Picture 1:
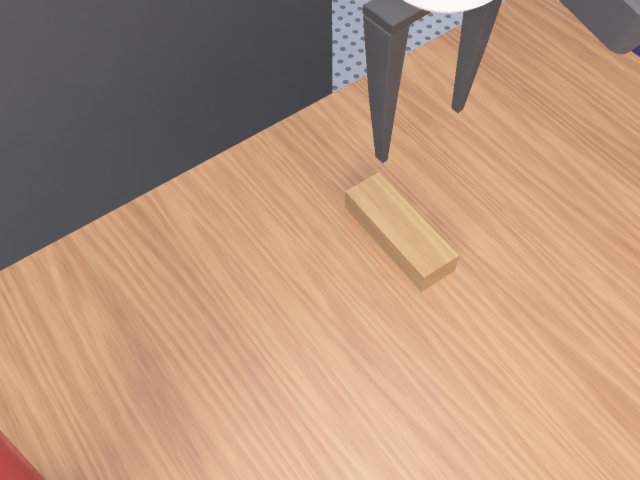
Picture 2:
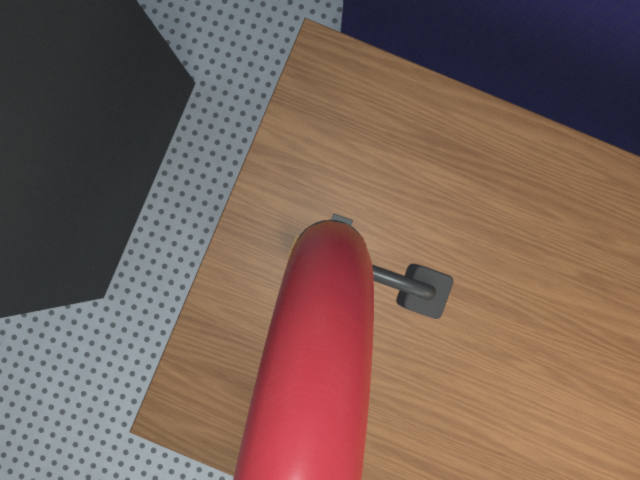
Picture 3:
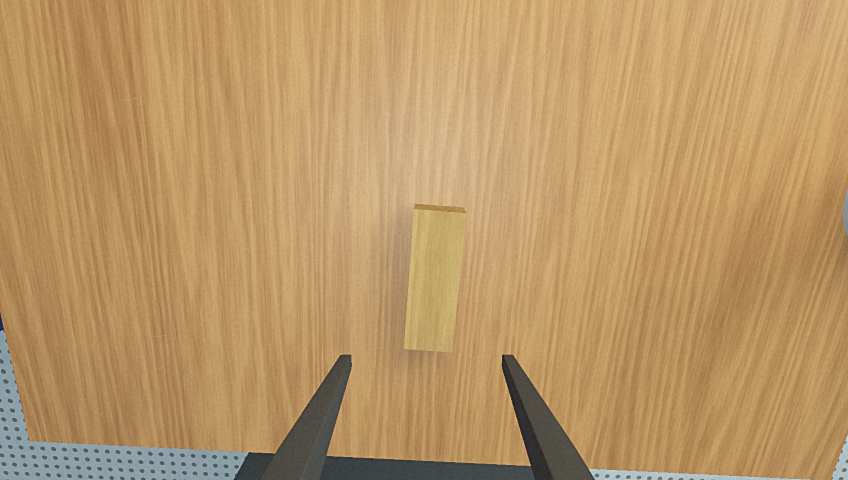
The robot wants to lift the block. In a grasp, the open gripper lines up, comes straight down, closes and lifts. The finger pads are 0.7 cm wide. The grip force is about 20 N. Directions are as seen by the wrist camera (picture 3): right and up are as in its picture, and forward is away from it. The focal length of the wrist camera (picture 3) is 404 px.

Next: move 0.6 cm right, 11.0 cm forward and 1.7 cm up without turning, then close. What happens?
It's held firmly, and lifts cleanly.

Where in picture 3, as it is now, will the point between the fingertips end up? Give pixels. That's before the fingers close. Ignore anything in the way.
(434, 287)

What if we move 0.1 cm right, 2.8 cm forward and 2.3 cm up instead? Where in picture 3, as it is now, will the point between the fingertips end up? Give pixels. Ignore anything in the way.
(427, 294)

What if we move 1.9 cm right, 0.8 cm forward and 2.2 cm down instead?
(472, 406)
